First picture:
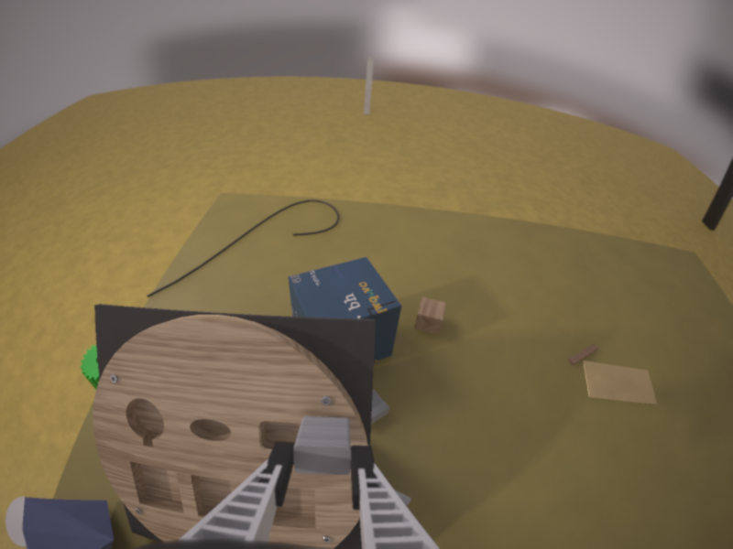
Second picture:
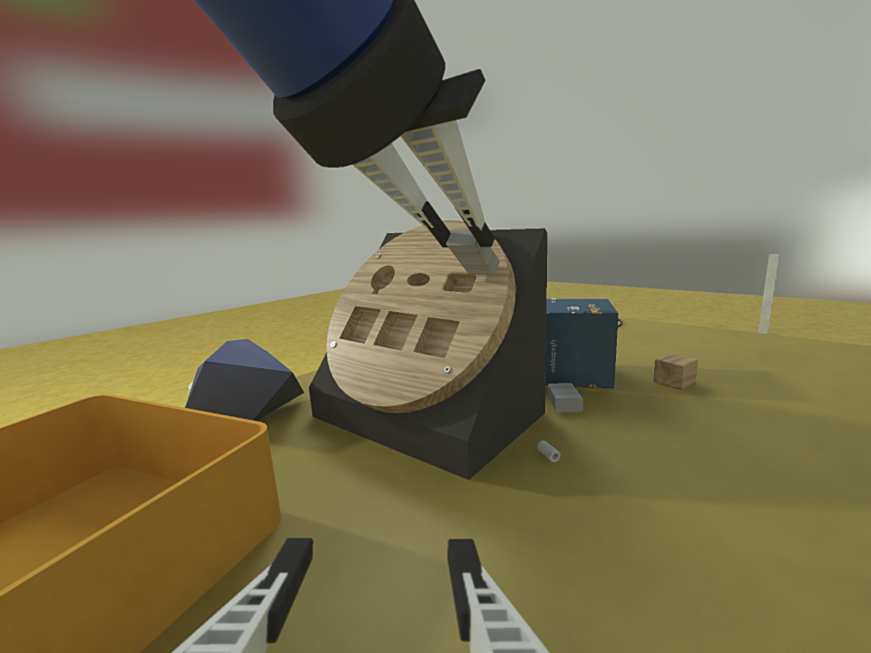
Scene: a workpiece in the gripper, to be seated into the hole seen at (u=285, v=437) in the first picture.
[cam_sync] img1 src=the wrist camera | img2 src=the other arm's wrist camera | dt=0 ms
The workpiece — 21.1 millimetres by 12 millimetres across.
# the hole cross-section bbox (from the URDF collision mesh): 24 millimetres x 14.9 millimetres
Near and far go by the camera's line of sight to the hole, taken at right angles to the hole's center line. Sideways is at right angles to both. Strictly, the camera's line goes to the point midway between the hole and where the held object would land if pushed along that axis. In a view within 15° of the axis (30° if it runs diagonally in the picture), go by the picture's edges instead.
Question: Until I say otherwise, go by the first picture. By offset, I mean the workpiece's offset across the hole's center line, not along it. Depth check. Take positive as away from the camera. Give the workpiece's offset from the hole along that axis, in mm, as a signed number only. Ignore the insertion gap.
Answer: -13
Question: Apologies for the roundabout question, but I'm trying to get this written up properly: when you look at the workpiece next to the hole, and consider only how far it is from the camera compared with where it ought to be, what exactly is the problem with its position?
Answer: It's too close to the camera
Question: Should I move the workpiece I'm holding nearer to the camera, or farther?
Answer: I should move it farther.
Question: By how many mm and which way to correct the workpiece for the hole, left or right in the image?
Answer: 17 mm left
